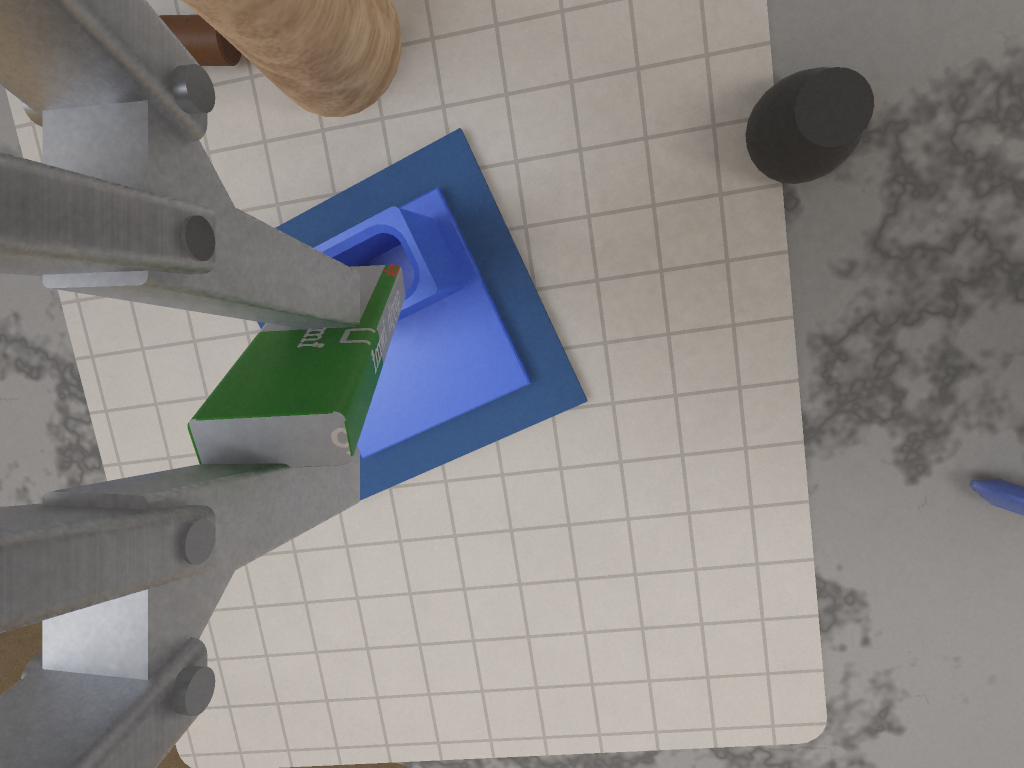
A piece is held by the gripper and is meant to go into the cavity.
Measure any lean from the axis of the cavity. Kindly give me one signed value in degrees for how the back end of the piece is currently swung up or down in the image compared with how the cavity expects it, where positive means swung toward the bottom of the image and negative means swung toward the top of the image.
+19°
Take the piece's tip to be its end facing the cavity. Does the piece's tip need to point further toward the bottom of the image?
Yes
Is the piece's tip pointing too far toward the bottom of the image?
No
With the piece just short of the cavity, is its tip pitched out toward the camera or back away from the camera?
Back away from the camera
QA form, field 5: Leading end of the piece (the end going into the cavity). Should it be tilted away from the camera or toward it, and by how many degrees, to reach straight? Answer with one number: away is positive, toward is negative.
-8°
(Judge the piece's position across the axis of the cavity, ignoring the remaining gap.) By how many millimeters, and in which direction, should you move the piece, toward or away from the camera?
9 mm away from the camera
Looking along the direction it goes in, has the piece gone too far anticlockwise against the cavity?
No
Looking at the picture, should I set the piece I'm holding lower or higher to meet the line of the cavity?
higher
